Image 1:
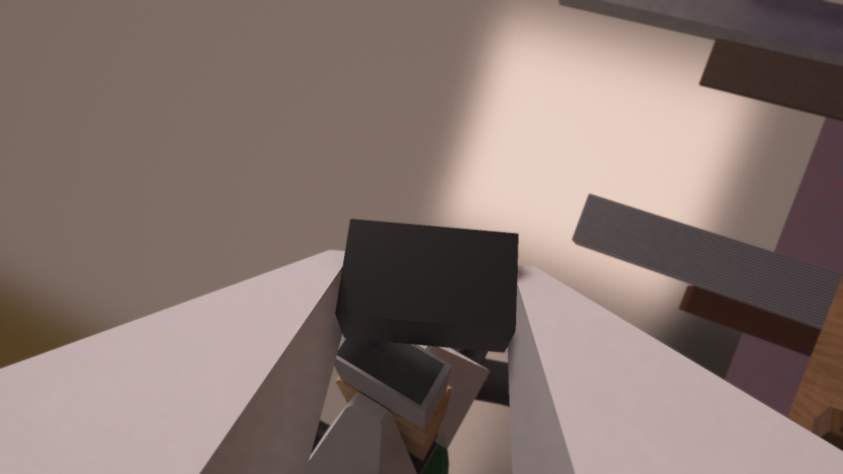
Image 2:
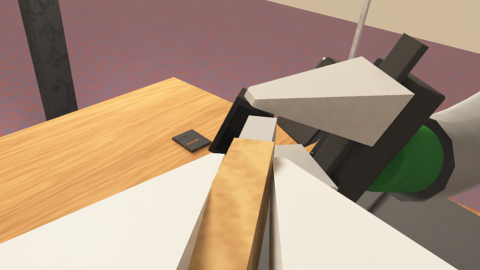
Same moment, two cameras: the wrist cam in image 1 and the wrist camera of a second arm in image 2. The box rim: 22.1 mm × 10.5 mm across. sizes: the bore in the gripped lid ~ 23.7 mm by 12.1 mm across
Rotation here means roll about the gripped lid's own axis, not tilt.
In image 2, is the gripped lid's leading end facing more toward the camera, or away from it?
Toward
